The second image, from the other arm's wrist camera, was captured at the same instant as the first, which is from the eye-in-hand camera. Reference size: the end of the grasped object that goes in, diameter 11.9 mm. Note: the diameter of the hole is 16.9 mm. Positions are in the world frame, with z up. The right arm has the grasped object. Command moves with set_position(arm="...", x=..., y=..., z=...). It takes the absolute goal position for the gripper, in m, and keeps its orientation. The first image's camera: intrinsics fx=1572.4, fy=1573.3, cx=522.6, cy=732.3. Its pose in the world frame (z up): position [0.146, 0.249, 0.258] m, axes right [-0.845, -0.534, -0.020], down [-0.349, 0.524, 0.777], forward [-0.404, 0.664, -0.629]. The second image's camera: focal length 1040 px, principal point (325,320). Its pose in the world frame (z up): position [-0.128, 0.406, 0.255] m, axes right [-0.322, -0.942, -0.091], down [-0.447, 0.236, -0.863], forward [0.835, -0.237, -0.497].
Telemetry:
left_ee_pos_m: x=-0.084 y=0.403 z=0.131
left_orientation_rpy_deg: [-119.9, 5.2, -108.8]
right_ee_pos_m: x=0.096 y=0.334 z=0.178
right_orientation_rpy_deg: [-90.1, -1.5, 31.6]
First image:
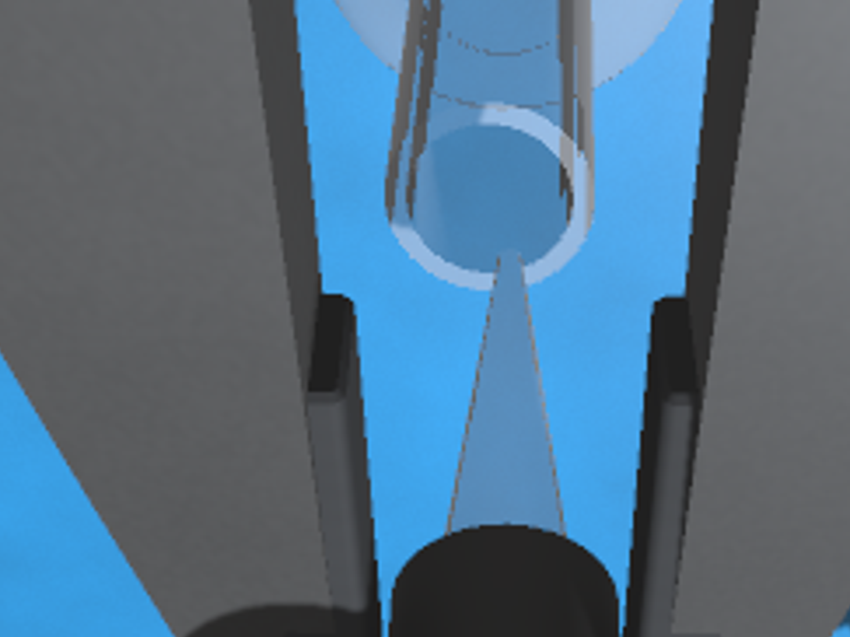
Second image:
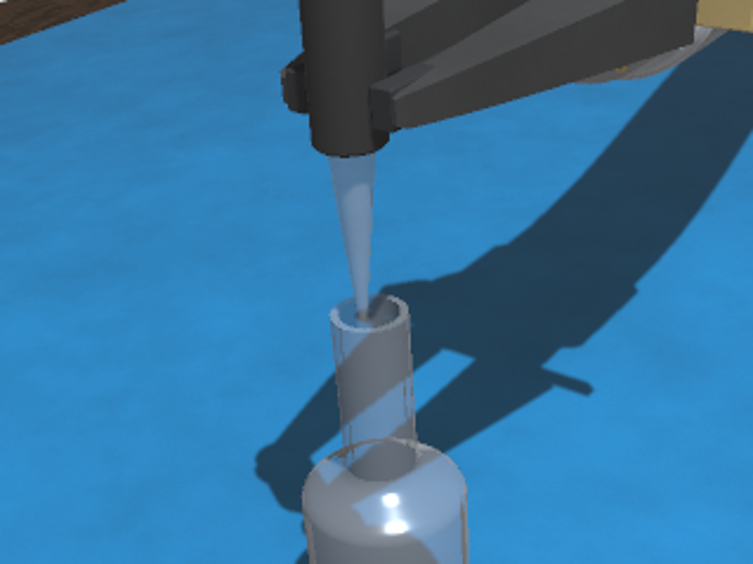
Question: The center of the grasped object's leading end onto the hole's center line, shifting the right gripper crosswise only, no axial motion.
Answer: set_position(arm="right", x=0.101, y=0.331, z=0.178)
